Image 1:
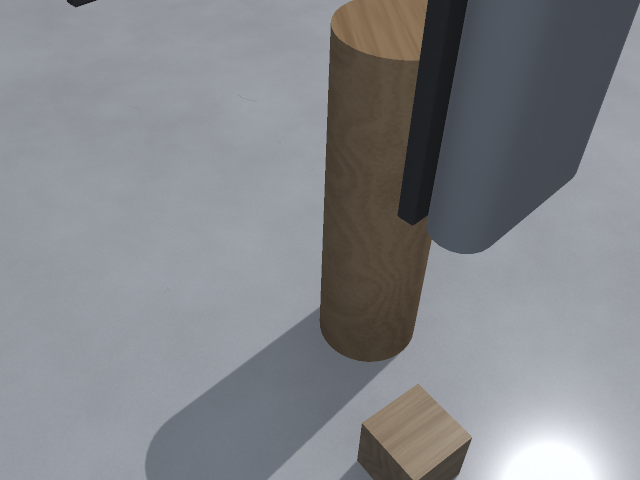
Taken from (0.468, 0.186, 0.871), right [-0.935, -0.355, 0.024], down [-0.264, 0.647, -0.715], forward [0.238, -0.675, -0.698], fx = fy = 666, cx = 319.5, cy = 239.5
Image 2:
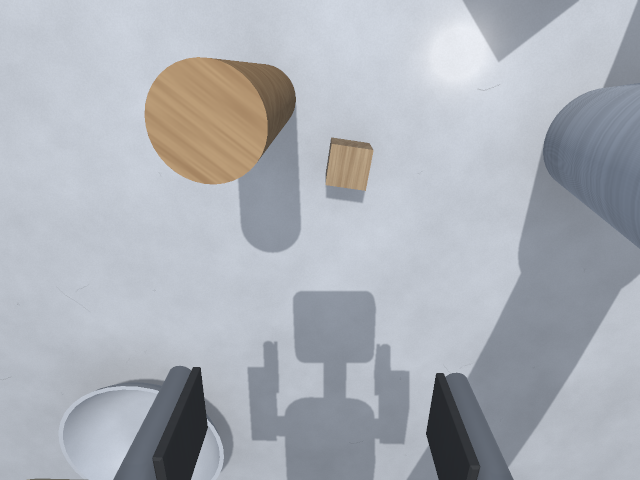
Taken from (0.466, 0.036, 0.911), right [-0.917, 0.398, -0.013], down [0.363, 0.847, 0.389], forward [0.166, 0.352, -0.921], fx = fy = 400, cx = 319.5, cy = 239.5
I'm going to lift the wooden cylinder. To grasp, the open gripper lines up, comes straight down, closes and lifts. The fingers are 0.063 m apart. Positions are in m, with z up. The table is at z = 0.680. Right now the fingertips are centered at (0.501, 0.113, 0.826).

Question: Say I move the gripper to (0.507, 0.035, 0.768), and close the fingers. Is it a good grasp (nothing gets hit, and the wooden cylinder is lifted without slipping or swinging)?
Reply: Yes.

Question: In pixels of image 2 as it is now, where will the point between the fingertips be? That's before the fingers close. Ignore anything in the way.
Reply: (214, 120)

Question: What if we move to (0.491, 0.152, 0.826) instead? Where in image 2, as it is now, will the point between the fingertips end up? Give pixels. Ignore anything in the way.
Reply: (398, 479)

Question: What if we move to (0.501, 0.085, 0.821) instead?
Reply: (276, 312)

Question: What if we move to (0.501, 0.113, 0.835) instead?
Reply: (316, 429)
